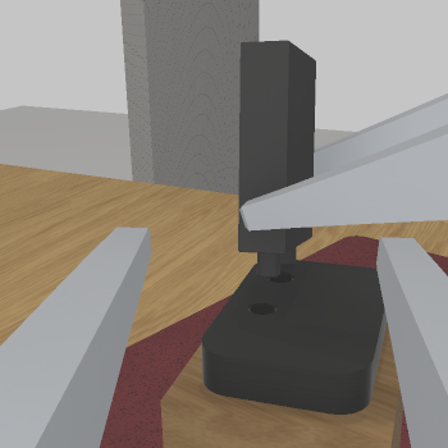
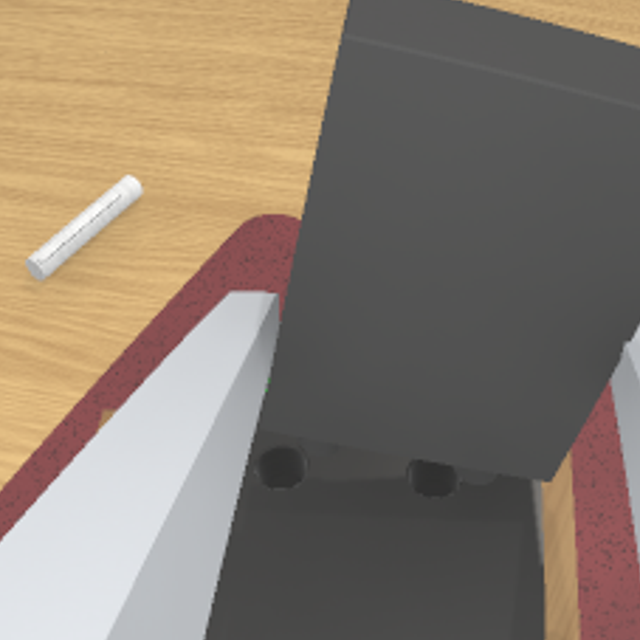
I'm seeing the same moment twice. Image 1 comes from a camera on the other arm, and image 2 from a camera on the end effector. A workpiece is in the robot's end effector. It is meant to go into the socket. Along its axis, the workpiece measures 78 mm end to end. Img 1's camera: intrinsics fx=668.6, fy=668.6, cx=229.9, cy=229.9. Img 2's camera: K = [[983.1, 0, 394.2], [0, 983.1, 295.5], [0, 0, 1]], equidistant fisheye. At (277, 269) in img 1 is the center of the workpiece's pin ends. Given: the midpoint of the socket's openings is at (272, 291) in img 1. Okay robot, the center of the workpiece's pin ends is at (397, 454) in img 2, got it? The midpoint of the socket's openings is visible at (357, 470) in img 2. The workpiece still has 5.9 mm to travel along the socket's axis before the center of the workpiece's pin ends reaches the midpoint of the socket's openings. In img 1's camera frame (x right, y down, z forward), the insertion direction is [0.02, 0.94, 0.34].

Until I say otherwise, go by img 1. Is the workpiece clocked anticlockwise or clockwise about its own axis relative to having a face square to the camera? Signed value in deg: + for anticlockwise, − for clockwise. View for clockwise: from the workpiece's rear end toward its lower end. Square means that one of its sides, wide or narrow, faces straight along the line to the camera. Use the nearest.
-14
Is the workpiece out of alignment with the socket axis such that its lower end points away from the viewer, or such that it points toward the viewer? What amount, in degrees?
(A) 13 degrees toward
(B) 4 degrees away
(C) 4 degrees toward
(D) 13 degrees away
A
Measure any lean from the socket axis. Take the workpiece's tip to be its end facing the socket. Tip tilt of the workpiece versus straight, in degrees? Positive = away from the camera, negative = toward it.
-13°
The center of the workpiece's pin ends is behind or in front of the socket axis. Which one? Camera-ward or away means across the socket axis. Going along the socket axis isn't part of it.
behind
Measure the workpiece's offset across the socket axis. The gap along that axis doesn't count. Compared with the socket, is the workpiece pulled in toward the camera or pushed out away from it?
Pushed out
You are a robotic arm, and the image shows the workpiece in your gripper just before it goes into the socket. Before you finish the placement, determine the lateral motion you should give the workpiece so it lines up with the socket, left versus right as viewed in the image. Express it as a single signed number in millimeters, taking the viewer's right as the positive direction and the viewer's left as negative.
-1.9 mm
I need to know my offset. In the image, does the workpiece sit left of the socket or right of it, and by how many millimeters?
Right of it, 1.9 mm
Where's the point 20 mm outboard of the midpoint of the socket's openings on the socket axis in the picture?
(272, 240)
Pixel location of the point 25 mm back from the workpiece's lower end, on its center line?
(278, 201)
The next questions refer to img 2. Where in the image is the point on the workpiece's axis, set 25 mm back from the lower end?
(434, 355)
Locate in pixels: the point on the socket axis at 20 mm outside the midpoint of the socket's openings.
(352, 398)
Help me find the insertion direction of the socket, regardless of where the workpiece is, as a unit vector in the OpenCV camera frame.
[0.01, 0.71, 0.71]
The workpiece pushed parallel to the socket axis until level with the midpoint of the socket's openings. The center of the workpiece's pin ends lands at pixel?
(397, 473)
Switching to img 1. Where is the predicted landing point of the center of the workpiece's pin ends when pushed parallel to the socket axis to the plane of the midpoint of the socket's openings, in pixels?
(277, 284)
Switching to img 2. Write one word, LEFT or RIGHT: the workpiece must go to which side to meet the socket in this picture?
LEFT
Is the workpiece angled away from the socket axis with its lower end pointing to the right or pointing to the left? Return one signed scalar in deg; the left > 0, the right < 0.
13
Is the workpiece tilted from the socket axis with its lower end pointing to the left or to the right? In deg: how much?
13 degrees left
